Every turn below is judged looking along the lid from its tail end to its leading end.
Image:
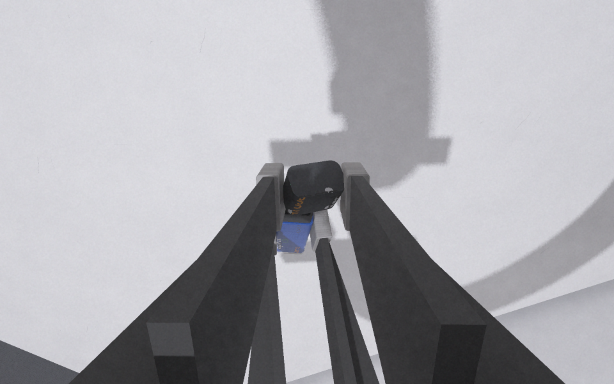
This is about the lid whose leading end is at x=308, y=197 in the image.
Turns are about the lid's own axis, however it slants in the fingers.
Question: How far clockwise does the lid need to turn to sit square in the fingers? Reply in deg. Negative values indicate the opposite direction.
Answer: +17.2
